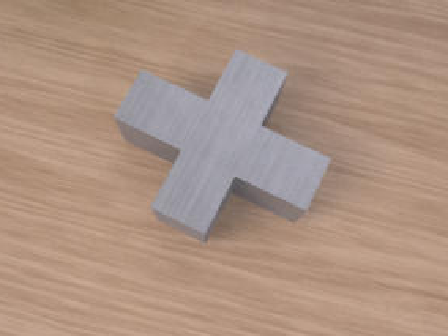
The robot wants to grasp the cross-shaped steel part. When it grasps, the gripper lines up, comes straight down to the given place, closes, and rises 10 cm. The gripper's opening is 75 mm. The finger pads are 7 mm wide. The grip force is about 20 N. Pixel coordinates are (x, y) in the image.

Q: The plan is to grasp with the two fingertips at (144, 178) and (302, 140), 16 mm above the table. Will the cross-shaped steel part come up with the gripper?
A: Yes
